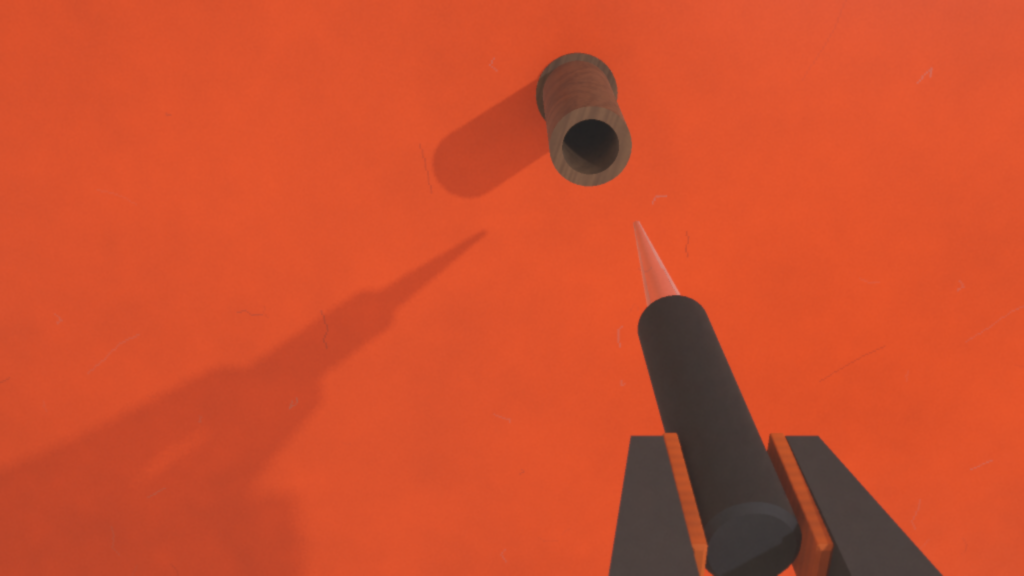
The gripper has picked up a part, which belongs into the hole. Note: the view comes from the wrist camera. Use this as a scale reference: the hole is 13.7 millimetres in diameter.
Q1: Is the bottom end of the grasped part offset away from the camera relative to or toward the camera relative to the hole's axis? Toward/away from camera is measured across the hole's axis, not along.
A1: Away
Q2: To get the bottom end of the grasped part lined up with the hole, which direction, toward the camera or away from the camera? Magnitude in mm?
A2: Toward, 18.0 mm
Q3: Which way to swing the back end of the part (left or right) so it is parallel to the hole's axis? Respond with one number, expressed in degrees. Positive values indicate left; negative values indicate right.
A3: 0
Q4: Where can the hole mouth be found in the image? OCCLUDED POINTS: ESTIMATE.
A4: (590, 147)
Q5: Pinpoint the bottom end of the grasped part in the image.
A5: (636, 223)
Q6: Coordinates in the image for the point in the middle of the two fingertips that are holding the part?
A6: (719, 458)
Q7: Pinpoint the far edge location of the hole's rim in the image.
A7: (598, 173)
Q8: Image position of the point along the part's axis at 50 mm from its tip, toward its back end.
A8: (670, 319)
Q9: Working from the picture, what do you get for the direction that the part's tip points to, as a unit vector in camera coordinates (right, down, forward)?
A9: [-0.01, -0.42, 0.91]
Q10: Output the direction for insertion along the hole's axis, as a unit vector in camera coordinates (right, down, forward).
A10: [0.00, -0.42, 0.91]
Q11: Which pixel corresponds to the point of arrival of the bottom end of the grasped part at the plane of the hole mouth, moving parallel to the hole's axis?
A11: (631, 207)
